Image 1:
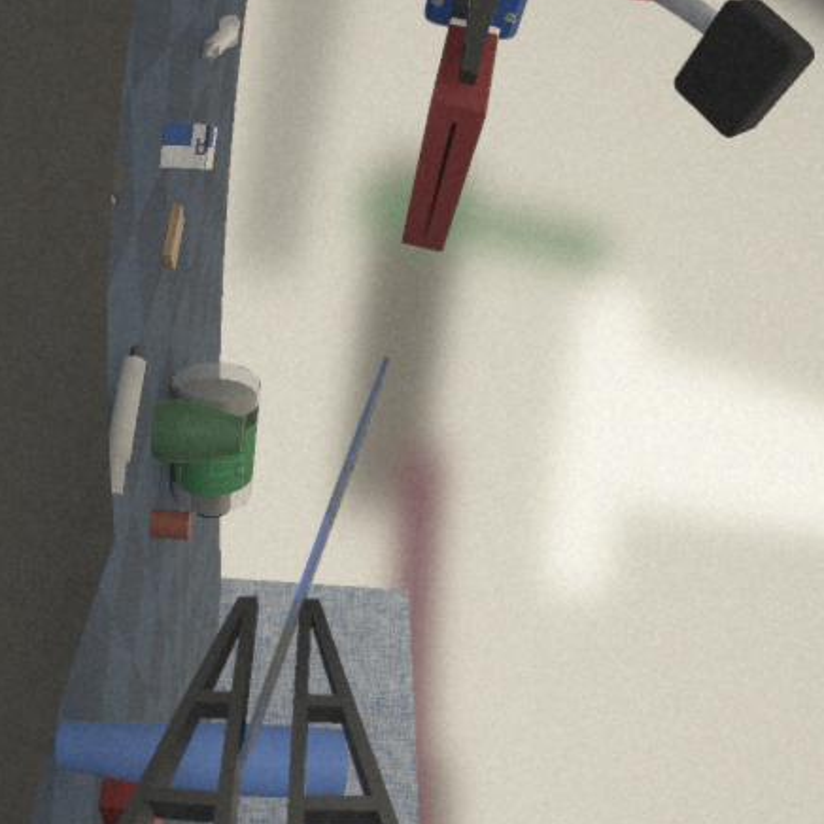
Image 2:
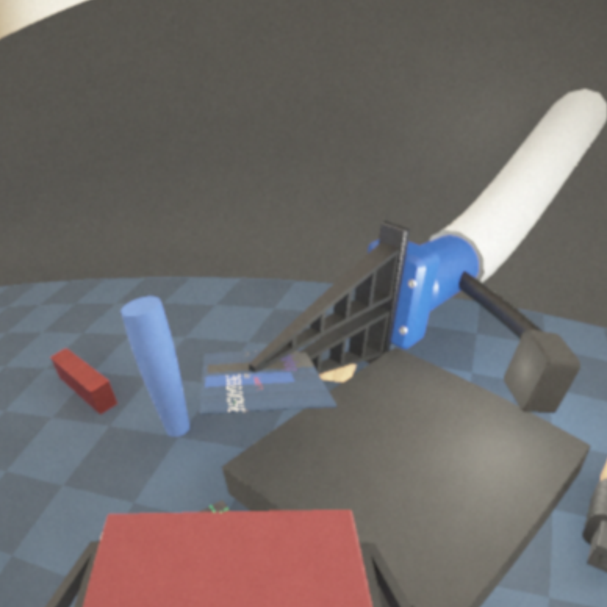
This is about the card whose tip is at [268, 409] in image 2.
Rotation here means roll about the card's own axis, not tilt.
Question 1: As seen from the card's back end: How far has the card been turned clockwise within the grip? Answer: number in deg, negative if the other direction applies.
-1

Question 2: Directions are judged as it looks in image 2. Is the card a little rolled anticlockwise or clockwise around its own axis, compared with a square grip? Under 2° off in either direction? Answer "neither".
neither

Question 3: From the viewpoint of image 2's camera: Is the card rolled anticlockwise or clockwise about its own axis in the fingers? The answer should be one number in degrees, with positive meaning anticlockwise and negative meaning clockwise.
-1

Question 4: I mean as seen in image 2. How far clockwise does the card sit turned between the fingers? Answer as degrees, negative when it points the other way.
+1
